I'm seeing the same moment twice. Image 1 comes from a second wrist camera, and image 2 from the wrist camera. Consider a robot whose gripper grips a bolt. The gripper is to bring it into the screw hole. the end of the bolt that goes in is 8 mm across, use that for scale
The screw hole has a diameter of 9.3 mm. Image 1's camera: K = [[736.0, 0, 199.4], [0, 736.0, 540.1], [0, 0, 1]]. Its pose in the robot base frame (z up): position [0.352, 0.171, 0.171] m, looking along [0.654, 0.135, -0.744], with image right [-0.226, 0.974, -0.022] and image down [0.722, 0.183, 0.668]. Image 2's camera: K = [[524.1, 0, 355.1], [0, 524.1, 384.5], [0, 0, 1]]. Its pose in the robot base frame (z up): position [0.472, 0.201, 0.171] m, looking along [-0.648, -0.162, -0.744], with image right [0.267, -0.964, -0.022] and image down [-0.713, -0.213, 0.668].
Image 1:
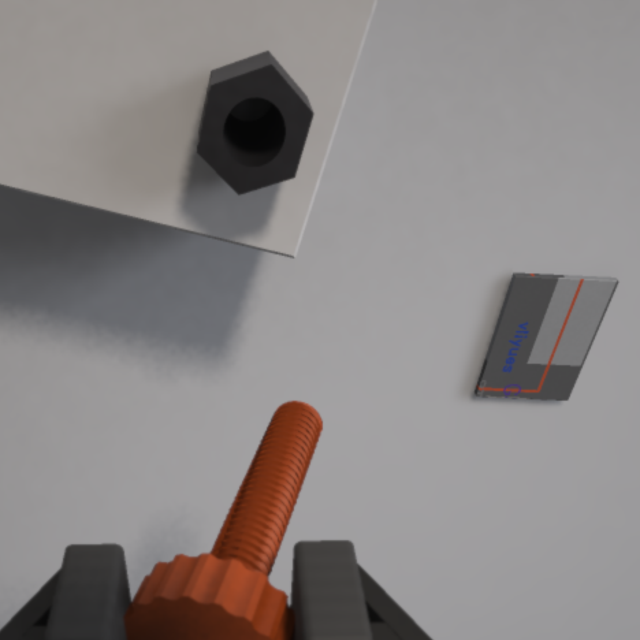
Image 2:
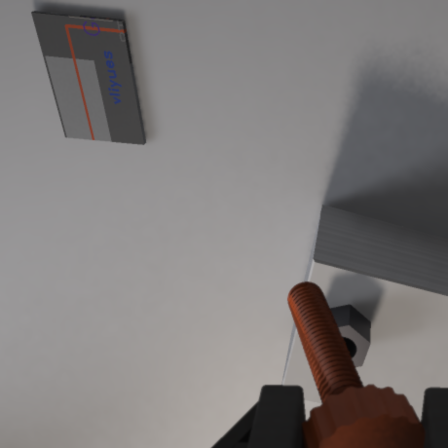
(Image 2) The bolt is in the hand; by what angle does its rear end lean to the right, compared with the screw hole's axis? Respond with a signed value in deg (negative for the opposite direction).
17

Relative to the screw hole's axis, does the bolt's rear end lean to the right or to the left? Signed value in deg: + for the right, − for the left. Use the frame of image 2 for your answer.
17

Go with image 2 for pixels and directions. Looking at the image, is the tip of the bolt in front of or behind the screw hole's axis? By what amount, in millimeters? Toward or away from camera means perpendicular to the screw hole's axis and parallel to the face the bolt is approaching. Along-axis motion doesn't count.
33.1 mm in front

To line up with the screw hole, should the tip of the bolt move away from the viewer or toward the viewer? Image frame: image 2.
Away

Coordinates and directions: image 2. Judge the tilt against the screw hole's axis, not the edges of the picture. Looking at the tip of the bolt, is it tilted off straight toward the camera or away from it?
Away

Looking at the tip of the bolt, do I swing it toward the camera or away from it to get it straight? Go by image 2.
Toward

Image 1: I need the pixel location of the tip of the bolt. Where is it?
[297, 421]

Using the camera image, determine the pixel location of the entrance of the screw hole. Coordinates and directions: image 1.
[254, 133]

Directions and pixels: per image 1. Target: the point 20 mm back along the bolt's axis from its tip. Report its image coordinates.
[265, 501]

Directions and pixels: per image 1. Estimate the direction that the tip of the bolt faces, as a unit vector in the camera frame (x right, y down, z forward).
[0.31, -0.65, 0.69]

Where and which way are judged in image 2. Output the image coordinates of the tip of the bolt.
[305, 296]

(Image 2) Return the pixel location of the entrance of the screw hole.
[341, 349]

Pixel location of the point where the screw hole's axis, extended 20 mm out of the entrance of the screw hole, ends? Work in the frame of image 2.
[337, 395]

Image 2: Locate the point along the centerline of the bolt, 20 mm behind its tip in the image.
[326, 351]

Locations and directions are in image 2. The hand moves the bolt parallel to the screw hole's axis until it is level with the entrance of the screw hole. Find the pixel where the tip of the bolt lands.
[314, 241]

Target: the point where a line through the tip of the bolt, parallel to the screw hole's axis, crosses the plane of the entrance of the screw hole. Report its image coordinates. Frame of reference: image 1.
[286, 343]
